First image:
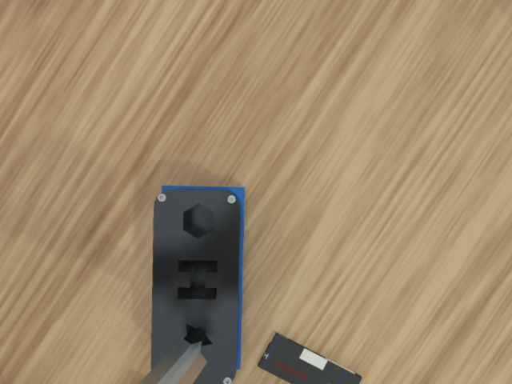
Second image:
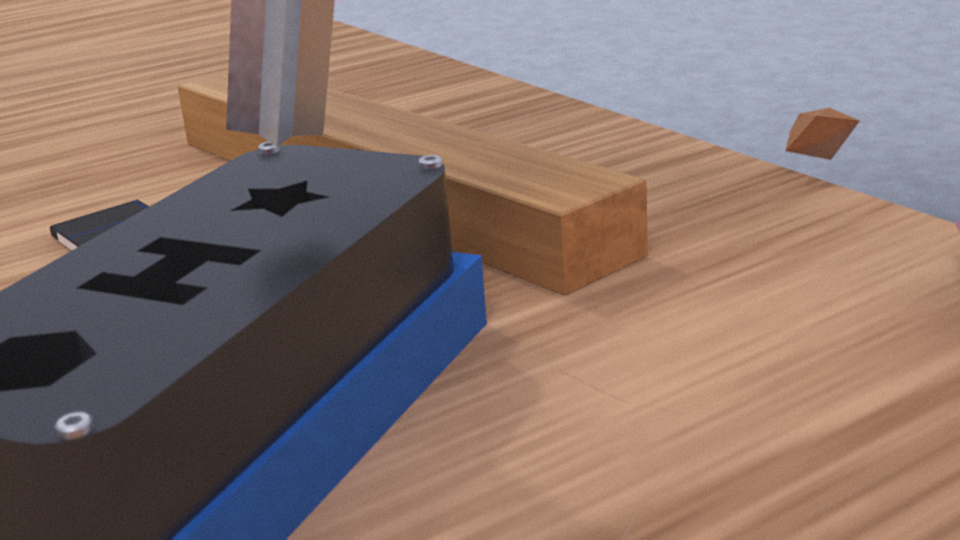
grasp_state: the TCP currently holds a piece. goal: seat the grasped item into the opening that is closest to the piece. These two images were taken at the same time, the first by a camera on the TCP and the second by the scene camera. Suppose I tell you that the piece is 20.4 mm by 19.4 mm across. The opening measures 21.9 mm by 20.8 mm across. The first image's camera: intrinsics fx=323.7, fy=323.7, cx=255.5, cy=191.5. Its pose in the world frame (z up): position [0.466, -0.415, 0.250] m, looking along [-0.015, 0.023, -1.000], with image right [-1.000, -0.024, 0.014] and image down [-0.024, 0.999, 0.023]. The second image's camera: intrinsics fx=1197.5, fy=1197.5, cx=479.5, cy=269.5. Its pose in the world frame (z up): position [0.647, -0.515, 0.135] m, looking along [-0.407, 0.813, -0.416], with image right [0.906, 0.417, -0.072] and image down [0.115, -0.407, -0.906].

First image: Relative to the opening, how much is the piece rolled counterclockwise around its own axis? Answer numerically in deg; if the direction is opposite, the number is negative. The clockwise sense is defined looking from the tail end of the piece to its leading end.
0
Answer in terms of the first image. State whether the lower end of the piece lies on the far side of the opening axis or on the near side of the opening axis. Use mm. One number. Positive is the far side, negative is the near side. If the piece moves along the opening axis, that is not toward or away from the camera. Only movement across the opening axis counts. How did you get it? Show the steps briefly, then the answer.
The first image: leading end at (191, 354), opening at (196, 338)
The second image: leading end at (274, 125), opening at (279, 198)
Let g be the gap along the axis, d the offset away from the first image's camera, and s the offset to the right in the first image
s ≈ 0.6 mm
In the first image it looks 8.9 mm out along the axis: 0.45 g + 0.89 d = 8.9
In the second image it looks 15.5 mm out along the axis: 0.94 g + 0.2 d + 0.28 s = 15.5
Solving: g = 15.9 mm, d = 2.0 mm
Final answer: 2.0
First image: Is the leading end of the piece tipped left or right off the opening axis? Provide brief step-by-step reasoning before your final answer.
Leading end at (191, 354)
20 mm back along its center line: (175, 373)
If it were straight, that would be at (184, 373)
The difference has a component of 8.4 px left
At about 1.87 px/mm, that's 8.4 / 1.87 = 4.5 mm
Its tail end leans asin(4.5 / 20) = 13° that way, so its leading end points right
Final answer: right
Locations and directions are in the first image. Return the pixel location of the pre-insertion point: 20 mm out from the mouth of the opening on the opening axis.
(190, 354)
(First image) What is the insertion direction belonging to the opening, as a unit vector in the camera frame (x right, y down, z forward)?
[-0.01, -0.02, 1.00]
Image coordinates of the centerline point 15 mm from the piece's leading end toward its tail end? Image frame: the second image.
(278, 59)
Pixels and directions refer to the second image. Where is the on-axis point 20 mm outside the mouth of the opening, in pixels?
(266, 110)
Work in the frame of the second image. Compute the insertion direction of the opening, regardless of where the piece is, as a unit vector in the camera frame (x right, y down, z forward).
[0.07, 0.91, 0.42]
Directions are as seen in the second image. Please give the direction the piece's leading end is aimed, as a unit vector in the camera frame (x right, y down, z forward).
[-0.14, 0.85, 0.50]
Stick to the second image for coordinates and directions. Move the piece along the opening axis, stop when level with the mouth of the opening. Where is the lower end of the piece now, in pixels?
(284, 195)
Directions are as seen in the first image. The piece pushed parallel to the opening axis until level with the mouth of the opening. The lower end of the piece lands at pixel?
(196, 341)
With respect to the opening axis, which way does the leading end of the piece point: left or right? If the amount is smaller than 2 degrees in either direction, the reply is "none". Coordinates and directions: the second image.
left
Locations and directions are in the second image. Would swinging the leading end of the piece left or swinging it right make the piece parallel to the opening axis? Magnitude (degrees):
11 degrees right
